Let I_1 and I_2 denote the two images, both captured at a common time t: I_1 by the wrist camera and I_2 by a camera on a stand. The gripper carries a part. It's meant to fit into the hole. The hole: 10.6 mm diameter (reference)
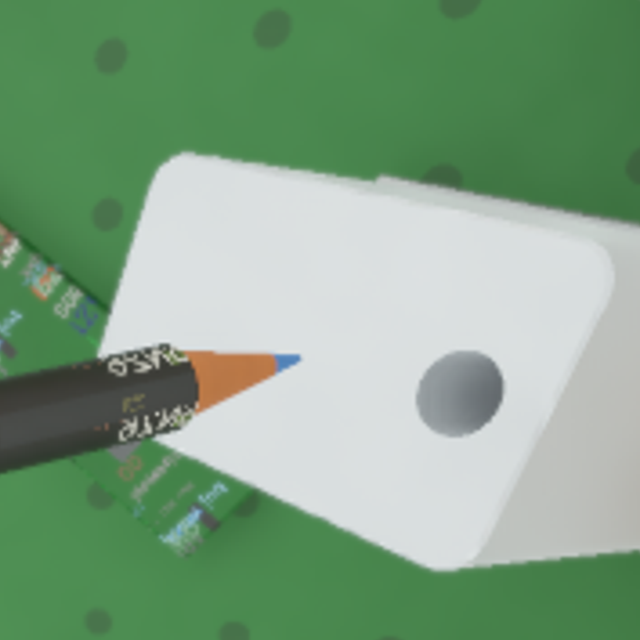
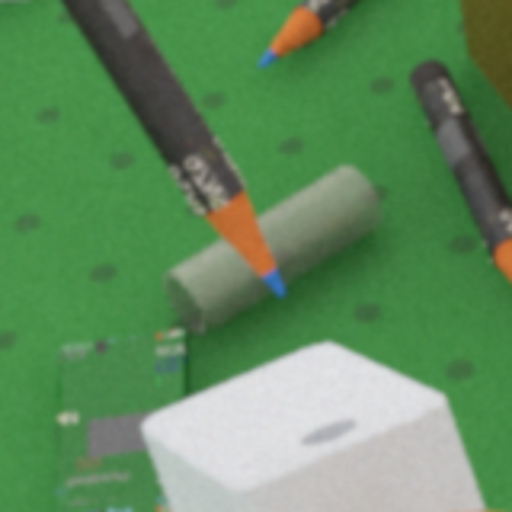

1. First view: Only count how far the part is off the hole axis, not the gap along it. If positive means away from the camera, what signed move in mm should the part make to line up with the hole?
-5.3 mm

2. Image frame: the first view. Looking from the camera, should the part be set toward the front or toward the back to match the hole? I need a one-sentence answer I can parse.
It should be set toward the front.

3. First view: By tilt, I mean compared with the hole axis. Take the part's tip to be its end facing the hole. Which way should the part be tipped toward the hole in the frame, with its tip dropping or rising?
dropping

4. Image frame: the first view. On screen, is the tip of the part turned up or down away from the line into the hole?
up

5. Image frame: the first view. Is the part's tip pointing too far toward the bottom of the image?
No

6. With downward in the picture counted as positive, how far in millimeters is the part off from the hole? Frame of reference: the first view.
-3.6 mm

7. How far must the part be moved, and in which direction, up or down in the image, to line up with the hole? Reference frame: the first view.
3.6 mm down

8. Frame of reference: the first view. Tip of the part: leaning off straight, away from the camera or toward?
Toward
